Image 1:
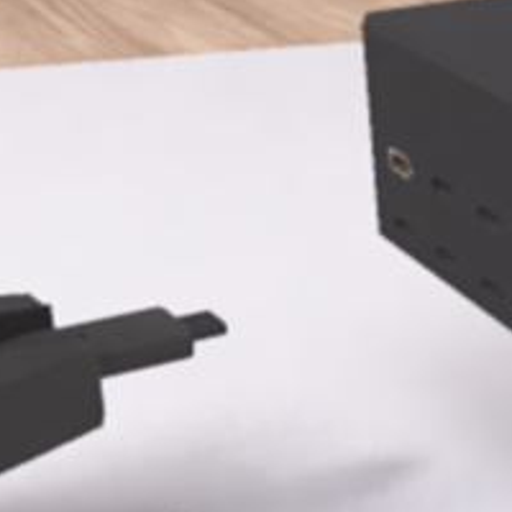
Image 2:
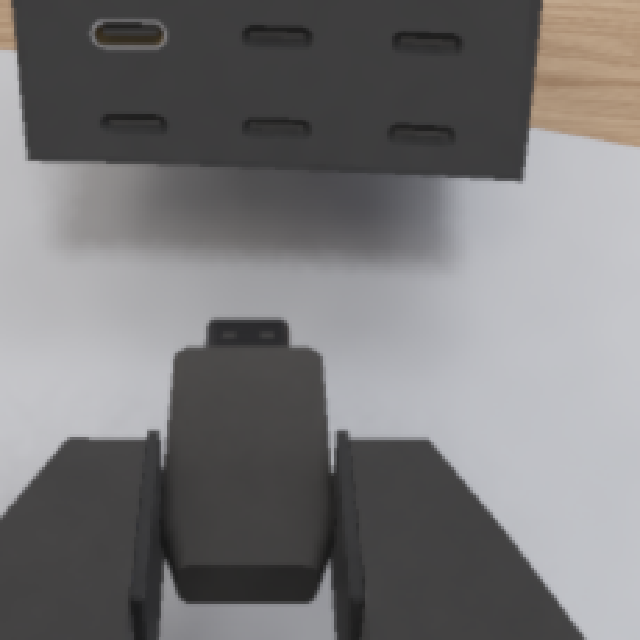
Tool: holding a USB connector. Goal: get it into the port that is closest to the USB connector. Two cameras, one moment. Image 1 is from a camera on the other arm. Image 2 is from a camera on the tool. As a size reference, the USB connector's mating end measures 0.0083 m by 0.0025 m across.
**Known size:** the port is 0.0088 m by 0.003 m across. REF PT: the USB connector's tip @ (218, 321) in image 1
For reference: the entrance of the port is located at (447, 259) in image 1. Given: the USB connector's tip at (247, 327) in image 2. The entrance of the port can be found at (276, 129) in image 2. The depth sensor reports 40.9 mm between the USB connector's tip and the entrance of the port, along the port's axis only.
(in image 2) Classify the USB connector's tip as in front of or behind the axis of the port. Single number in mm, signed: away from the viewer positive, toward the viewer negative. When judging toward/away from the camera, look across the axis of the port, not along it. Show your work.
Image 2: tip at (247, 327), port at (276, 129)
Image 1: tip at (218, 321), port at (447, 259)
Let g be the gap along the axis, d the offset away from image 2's camera, and s the offset to the right in image 2
s ≈ 0.4 mm
In image 2 it looks 19.7 mm out along the axis: 0.43 g + 0.9 d = 19.7
In image 1 it looks 38.4 mm out along the axis: 0.93 g + 0.18 d - 0.32 s = 38.4
Solving: g = 41.0 mm, d = 2.3 mm
Final answer: 2.3
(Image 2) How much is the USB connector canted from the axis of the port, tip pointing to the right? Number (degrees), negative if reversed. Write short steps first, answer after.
Tip at (247, 327)
30 mm back along its center line: (247, 533)
If it were straight, that would be at (213, 537)
The difference has a component of 33.0 px to the right
At about 12.54 px/mm, that's 33.0 / 12.54 = 2.6 mm
Its tail end leans asin(2.6 / 30) = 5° that way, so its tip points to the left
Final answer: -5
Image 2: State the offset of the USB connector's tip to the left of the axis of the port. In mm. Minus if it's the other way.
-0.4
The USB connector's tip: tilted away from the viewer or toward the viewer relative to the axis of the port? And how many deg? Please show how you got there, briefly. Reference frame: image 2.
Tip at (247, 327)
30 mm back along its center line: (247, 533)
If it were straight, that would be at (213, 537)
The difference has a component of 8.7 px toward the viewer
At about 9.02 px/mm, that's 8.7 / 9.02 = 1.0 mm
Its tail end leans asin(1.0 / 30) = 2° that way, so its tip points away from the viewer
Final answer: away, 2°
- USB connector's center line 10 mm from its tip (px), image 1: (160, 335)
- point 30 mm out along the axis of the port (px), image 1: (280, 294)
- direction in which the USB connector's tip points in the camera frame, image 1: [0.83, -0.25, 0.51]
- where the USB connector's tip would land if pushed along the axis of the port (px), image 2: (276, 147)
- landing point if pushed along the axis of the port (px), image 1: (448, 273)
